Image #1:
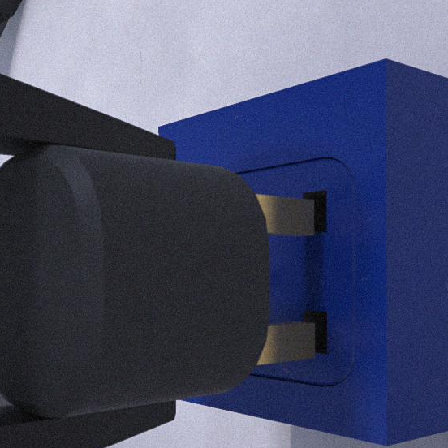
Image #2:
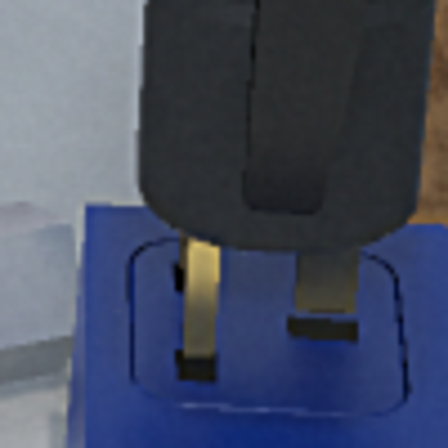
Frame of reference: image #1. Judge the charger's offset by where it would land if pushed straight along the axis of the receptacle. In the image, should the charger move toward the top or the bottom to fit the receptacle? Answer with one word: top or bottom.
top

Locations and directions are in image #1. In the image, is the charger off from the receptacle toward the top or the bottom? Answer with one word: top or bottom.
bottom

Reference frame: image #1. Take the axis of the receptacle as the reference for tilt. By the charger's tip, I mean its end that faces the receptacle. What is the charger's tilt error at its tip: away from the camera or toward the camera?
The tip is off by 2° away from the camera.

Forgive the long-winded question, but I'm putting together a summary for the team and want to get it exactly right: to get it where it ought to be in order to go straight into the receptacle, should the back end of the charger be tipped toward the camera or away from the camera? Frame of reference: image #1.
Away

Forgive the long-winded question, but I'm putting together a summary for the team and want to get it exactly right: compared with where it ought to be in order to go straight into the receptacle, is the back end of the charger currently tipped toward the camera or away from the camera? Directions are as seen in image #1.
Toward
